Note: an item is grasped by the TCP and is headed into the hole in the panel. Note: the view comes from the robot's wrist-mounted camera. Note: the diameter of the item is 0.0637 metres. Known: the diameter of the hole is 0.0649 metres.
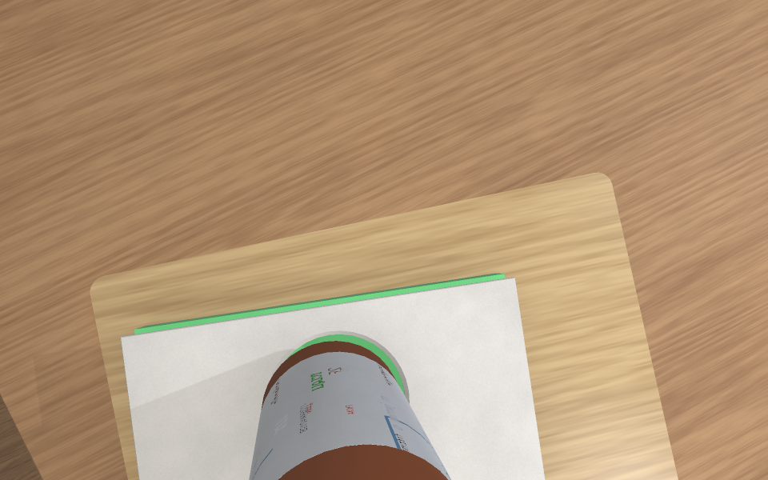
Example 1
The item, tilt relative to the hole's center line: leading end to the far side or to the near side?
Near side
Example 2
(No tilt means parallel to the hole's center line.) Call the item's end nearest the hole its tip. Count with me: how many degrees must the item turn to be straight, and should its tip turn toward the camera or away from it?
6 degrees, away from the camera.
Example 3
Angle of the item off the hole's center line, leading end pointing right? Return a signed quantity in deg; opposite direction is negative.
-5
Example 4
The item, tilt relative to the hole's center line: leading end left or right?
Left
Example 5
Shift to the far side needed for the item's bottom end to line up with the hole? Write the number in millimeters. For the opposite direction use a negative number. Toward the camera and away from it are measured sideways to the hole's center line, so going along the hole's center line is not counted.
-0.2
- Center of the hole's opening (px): (338, 403)
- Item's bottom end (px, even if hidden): (332, 407)
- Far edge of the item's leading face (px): (328, 469)
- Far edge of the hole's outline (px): (335, 472)
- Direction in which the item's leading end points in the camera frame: [-0.16, -0.07, 0.98]
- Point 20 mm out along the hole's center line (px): (337, 415)
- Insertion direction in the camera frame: [-0.08, 0.04, 1.00]
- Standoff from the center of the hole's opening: 6.3 mm
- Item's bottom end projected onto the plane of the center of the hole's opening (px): (332, 403)
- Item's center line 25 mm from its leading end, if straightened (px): (331, 424)
